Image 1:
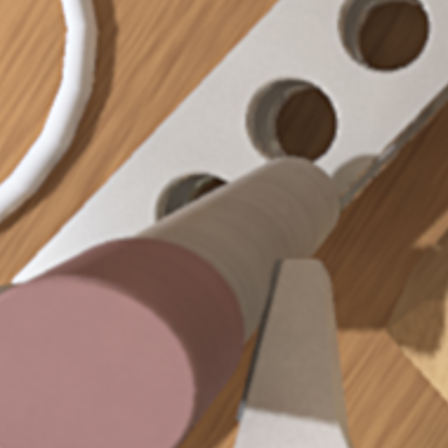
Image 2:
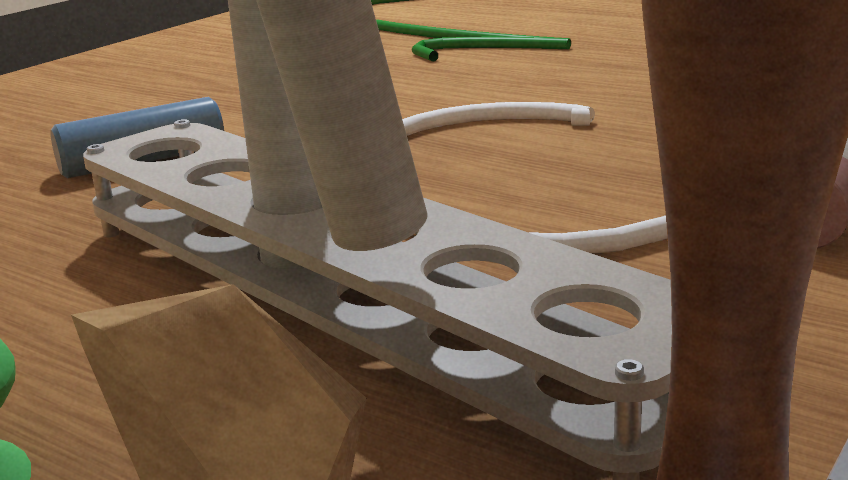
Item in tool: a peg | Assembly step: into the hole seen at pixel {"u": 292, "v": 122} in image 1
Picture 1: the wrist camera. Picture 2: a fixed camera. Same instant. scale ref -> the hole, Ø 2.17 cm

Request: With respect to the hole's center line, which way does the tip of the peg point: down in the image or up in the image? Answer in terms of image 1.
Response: Up
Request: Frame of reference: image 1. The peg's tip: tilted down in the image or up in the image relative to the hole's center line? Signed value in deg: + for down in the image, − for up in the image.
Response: -9
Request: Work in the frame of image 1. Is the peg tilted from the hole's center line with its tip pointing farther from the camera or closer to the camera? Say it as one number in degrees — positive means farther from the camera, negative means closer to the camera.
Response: 7
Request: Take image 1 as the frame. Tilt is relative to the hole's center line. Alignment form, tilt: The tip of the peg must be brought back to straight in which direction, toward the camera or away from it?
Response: The tip must be brought back 7° toward the camera.
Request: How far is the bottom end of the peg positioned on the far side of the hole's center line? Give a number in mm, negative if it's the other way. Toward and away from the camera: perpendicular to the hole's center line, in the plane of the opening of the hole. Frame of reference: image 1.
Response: -5.9
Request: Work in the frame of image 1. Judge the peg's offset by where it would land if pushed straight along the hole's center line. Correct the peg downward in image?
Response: No
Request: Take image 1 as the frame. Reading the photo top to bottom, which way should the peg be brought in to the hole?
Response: Toward the top
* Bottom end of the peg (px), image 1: (292, 202)
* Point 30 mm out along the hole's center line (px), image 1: (246, 108)
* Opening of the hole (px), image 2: (471, 265)
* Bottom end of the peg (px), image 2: (379, 224)
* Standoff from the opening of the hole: 12.2 mm
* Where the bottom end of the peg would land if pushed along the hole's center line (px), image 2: (383, 274)
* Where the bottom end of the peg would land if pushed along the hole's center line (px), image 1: (308, 202)
